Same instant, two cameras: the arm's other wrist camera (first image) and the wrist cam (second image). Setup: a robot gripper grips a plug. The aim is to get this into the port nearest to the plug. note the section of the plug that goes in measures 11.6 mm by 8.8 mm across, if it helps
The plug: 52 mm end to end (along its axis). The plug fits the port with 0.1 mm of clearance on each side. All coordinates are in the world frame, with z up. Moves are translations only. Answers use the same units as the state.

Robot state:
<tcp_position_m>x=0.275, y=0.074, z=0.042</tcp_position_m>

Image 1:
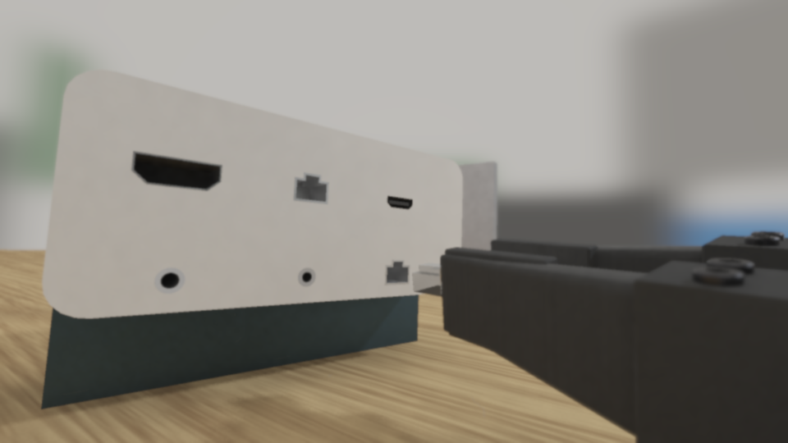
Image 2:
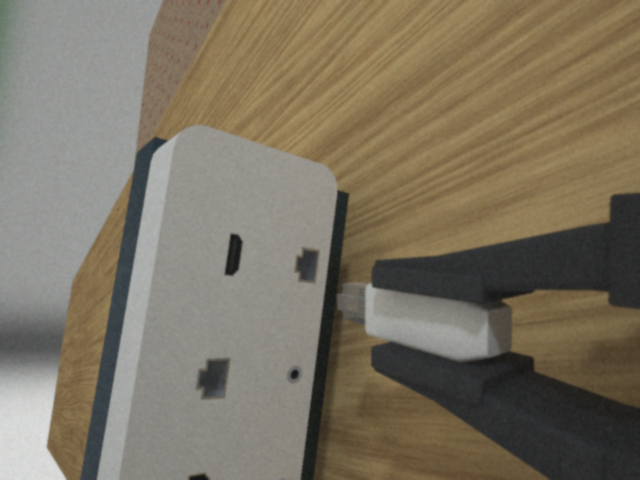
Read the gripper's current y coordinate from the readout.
0.074

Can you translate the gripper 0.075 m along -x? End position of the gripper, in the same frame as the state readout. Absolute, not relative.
x=0.200, y=0.074, z=0.042
